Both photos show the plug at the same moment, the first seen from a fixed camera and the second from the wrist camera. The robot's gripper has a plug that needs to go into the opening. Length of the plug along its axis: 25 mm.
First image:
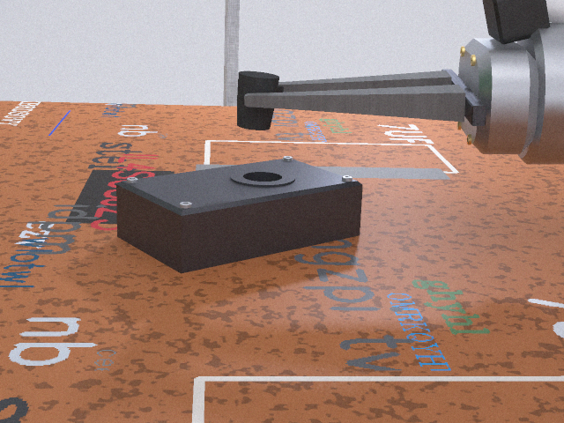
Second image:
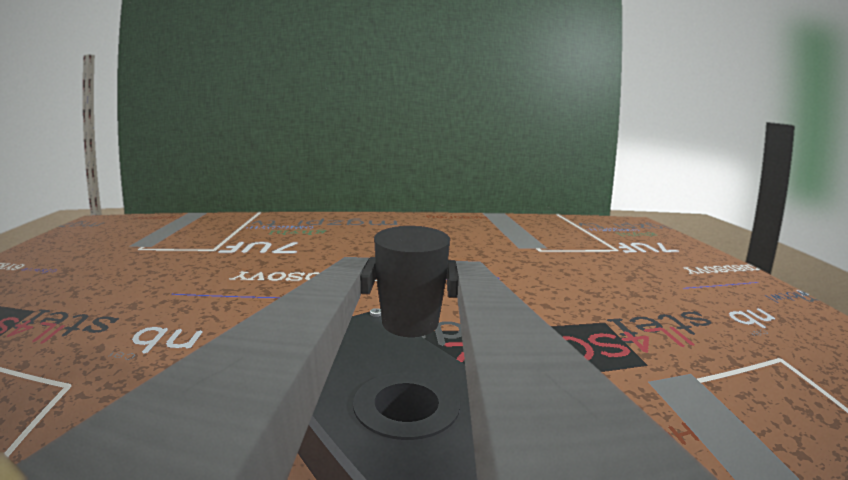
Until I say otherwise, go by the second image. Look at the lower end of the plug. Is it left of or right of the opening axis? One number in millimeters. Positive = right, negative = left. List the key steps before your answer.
Leading end at (410, 321), opening at (406, 401)
Gap along the axis ≈ 24.3 mm
Pushed straight in, it lands at (409, 391)
Its miss has a component of 2.4 px right
Scale that way ≈ 3.33 px/mm
Offset = 2.4 / 3.33 = 0.7 mm
Answer: 0.7
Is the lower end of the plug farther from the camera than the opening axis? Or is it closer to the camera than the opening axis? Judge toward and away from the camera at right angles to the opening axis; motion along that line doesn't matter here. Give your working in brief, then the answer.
The second image: leading end at (410, 321), opening at (406, 401)
The first image: leading end at (253, 126), opening at (262, 176)
Let g be the gap along the axis, d the offset away from the second image's camera, and s the offset to the right in the second image
s ≈ 0.7 mm
In the second image it looks 22.3 mm out along the axis: 0.79 g + 0.62 d = 22.3
In the first image it looks -5.0 mm across the axis (right is positive): -1.0 d + 0.01 s = -5.0
Solving: g = 24.3 mm, d = 5.0 mm
Answer: Farther
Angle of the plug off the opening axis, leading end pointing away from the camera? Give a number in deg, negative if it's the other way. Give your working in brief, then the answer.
If it were straight, the plug would be seen about 63° from end-on
It's seen about 58° from end-on
Its top leans 63 - 58 = 5° closer to the camera, so its leading end points farther from the camera
Answer: 5
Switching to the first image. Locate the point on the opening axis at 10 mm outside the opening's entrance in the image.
(263, 156)
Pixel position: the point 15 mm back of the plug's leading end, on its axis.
(256, 95)
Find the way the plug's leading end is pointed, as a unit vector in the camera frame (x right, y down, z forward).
[-0.11, 0.95, 0.28]
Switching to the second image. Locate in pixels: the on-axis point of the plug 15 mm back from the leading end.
(411, 273)
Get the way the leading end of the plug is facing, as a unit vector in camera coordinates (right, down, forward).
[-0.03, 0.94, 0.35]
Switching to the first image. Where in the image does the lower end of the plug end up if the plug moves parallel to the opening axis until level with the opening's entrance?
(252, 175)
